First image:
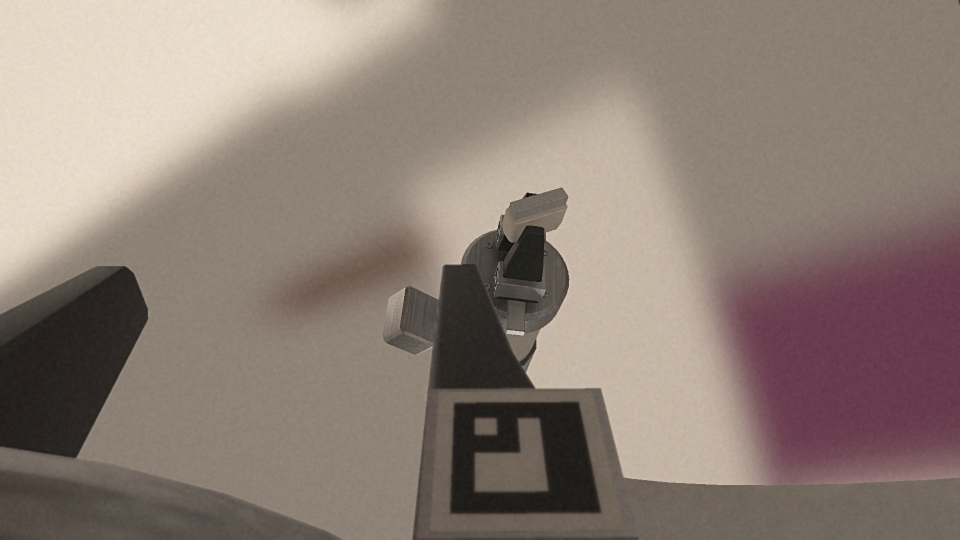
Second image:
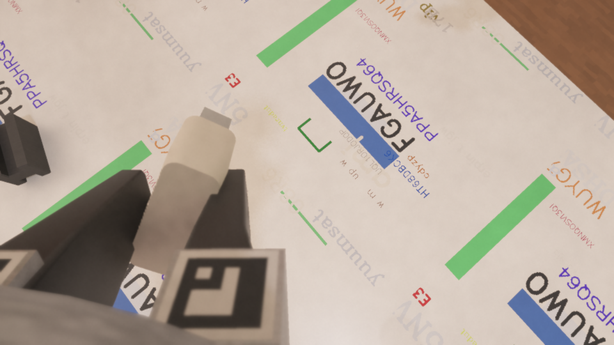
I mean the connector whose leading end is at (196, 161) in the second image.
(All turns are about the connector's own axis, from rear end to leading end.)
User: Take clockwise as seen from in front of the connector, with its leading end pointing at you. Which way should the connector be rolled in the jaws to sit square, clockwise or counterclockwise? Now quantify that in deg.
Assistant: Clockwise, 29 deg
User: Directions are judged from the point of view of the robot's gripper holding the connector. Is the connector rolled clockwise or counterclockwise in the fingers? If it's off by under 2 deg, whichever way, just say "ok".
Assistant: Clockwise
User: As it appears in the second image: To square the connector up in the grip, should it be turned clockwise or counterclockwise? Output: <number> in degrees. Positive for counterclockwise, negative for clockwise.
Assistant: 29
